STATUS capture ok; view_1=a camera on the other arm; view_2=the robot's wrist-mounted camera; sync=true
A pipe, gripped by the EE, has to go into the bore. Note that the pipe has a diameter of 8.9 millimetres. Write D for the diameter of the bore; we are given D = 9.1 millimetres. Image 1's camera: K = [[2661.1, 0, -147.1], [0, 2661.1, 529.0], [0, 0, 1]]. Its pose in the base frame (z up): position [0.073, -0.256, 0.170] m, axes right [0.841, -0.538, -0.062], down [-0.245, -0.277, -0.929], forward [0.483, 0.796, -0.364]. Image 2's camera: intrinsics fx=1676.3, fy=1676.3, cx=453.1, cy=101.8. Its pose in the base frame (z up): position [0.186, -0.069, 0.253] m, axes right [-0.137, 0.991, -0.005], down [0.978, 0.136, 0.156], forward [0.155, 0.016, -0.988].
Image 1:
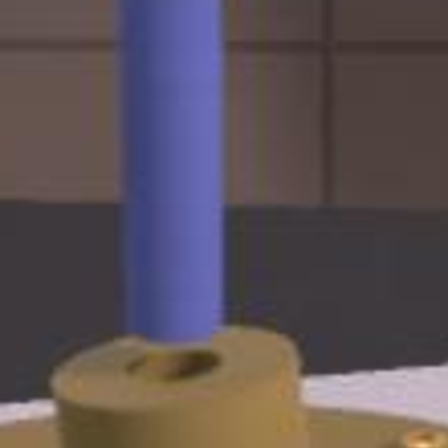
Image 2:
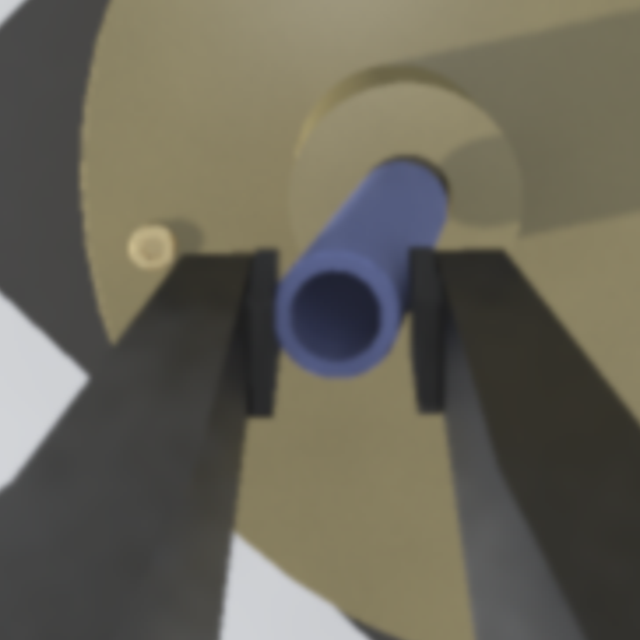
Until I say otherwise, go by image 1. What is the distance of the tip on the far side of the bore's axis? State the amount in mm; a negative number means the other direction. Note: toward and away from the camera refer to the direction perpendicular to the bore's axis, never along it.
-0.3
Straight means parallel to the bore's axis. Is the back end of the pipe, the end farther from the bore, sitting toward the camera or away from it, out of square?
Toward the camera
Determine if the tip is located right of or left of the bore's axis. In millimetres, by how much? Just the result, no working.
0.6 mm right
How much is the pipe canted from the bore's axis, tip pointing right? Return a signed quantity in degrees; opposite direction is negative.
-5.8
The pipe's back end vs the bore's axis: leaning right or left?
right
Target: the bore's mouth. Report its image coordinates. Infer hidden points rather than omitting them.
(173, 366)
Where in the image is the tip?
(174, 326)
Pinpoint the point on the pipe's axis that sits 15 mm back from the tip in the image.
(172, 171)
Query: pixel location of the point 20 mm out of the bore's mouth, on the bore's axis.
(147, 158)
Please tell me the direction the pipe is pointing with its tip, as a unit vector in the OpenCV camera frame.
[0.07, 0.89, 0.44]
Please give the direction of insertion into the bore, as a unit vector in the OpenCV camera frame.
[0.16, 0.92, 0.35]
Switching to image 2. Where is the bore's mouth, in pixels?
(406, 200)
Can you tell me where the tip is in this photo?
(401, 207)
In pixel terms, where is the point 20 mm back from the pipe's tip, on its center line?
(378, 245)
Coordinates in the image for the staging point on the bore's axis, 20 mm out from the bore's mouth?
(415, 233)
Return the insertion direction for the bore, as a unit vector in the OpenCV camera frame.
[-0.07, -0.08, 0.99]
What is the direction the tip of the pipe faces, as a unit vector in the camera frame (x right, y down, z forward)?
[0.07, -0.10, 0.99]
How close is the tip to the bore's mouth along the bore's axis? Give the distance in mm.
4.0 mm
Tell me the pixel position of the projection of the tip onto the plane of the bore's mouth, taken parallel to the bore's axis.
(399, 202)
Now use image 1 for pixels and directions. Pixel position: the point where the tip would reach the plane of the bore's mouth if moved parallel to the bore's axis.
(179, 366)
